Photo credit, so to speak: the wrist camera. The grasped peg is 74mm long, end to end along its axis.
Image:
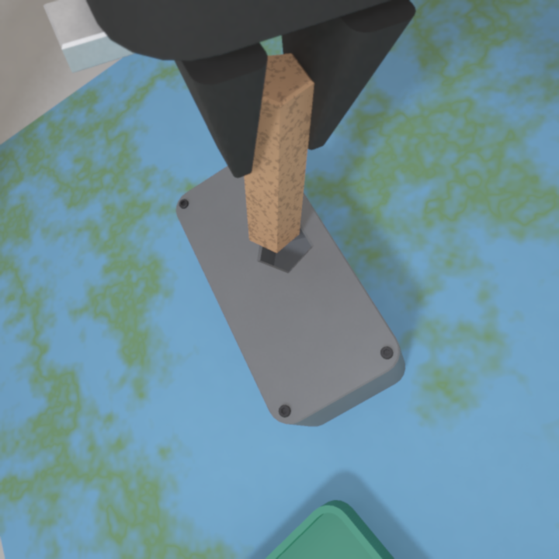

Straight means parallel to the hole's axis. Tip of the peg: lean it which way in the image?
Right

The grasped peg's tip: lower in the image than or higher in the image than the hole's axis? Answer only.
Higher

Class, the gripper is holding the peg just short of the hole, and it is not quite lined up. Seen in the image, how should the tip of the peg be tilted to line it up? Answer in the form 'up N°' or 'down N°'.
up 8.2°

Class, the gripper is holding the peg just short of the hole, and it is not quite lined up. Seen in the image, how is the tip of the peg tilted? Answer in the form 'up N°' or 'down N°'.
down 8.2°

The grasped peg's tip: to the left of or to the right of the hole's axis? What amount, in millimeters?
Left, 2.8 mm

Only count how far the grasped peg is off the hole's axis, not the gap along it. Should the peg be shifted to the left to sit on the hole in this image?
No
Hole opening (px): [283, 244]
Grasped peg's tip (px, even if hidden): [273, 231]
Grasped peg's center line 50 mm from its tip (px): [273, 141]
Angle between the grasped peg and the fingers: 0.0°
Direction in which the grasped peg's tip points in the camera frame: [0.00, 0.45, 0.89]
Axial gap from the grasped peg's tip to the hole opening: 4.6 mm
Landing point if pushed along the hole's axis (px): [276, 235]
